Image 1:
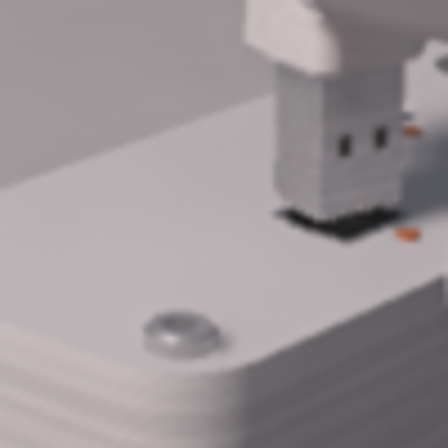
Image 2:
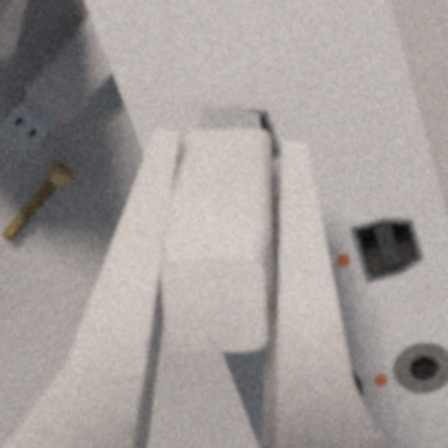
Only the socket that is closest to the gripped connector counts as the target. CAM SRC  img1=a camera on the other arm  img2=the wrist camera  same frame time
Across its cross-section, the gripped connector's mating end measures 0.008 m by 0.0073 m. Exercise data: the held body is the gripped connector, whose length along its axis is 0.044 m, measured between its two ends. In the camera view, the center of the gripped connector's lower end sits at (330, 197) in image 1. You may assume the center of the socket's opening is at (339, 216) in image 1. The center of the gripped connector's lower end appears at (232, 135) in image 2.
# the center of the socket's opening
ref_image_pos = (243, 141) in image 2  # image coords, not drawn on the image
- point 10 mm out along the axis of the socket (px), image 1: (344, 96)
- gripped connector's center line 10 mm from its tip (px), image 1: (334, 76)
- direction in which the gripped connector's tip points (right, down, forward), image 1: [0.02, 0.95, 0.30]
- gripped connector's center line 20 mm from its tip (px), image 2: (226, 198)
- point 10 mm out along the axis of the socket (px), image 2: (241, 172)
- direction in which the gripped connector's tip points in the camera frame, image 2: [-0.01, -0.39, 0.92]
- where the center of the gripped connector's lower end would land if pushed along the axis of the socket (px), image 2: (233, 128)
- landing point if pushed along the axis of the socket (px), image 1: (329, 225)

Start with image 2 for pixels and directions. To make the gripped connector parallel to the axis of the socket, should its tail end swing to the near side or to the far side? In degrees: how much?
1.3 deg to the far side

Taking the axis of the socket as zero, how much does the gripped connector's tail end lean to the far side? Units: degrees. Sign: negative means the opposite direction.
-1.3

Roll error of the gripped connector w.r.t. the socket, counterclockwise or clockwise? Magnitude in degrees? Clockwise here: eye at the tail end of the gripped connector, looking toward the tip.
15.1 deg clockwise

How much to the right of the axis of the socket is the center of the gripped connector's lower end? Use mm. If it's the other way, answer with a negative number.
-1.5

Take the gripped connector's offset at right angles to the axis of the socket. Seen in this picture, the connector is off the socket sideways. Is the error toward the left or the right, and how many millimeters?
Toward the left, 1.5 mm

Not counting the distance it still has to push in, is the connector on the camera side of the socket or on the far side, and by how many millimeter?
On the camera side, 1.8 mm.

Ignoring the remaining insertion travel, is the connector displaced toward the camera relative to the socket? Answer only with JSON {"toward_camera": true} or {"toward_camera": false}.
{"toward_camera": true}
